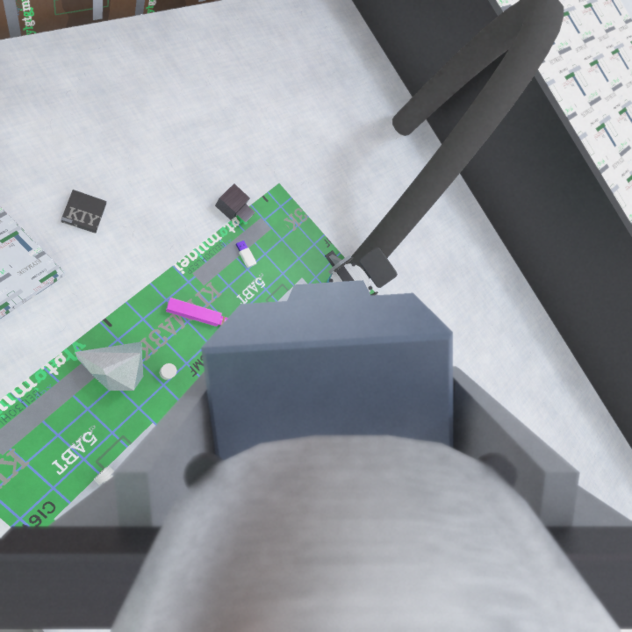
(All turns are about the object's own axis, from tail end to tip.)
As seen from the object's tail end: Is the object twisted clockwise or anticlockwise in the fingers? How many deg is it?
Anticlockwise, 4 degrees

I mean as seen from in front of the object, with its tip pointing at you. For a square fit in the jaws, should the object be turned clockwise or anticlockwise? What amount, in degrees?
Anticlockwise, 4 degrees

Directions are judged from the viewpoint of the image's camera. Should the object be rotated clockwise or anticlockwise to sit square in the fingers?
Clockwise

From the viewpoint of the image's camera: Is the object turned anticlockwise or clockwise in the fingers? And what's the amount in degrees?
Anticlockwise, 4 degrees
